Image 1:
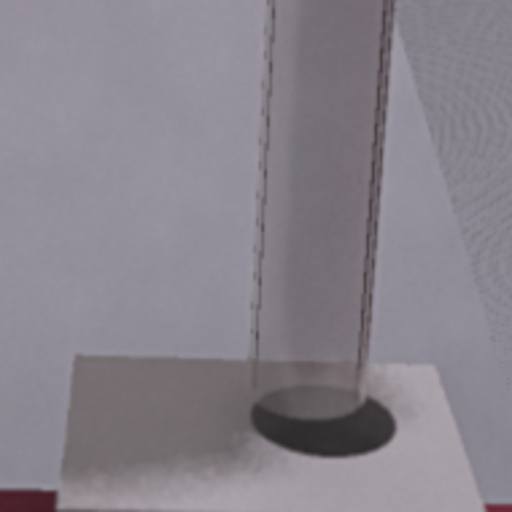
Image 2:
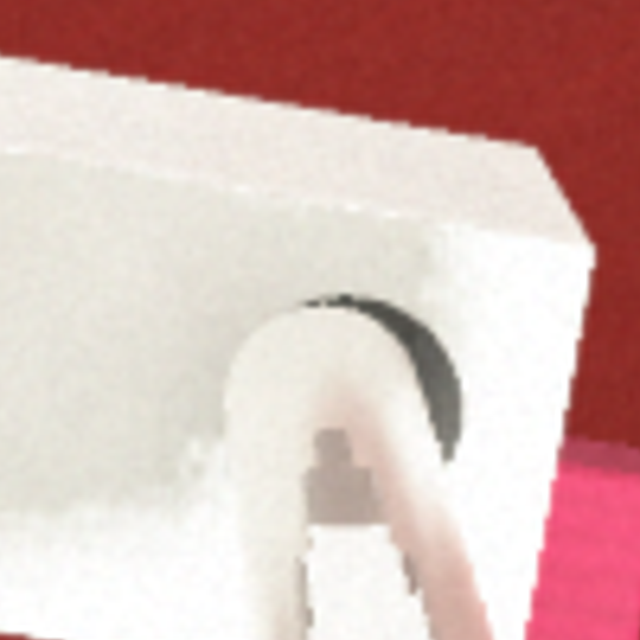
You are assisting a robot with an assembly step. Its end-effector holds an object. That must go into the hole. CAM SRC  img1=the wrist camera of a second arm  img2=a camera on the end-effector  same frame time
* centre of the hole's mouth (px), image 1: [323, 419]
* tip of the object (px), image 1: [305, 389]
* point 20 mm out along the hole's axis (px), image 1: [336, 220]
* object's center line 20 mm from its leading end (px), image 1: [318, 189]
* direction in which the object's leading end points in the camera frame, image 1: [-0.02, 0.95, 0.31]
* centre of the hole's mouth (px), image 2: [345, 412]
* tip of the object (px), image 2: [322, 401]
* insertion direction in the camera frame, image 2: [0.02, -0.07, 1.00]
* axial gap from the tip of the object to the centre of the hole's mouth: 2.5 mm
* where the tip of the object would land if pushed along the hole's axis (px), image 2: [320, 390]
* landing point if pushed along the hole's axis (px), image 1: [304, 414]

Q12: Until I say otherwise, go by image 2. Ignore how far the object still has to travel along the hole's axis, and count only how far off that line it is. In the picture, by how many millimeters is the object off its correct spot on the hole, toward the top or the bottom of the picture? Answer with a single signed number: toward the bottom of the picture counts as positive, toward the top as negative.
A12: -1.3 mm

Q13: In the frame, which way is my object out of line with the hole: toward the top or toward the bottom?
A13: top

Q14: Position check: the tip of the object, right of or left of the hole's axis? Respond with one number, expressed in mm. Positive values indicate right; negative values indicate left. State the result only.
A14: -1.5
